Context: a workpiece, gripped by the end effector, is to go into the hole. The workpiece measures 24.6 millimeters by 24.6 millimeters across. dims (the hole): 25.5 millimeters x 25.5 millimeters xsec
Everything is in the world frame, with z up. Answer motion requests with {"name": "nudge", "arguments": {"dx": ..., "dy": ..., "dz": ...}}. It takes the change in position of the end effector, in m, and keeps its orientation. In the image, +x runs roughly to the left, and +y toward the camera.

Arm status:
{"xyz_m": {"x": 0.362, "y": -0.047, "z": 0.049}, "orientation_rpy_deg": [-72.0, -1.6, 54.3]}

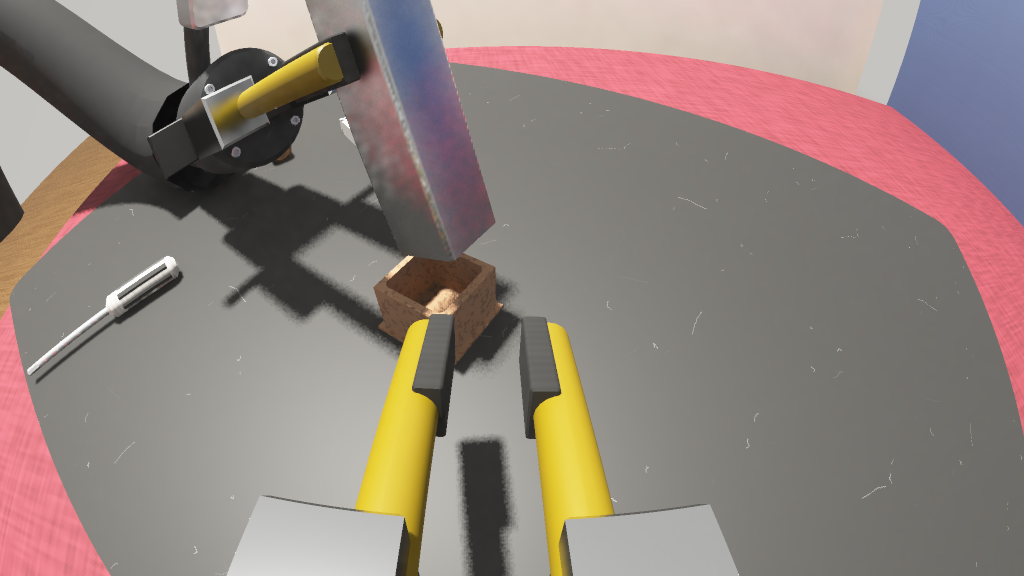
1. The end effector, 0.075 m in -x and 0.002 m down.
{"name": "nudge", "arguments": {"dx": -0.075, "dy": 0.000, "dz": -0.002}}

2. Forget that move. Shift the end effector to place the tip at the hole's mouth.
{"name": "nudge", "arguments": {"dx": 0.006, "dy": 0.003, "dz": -0.014}}
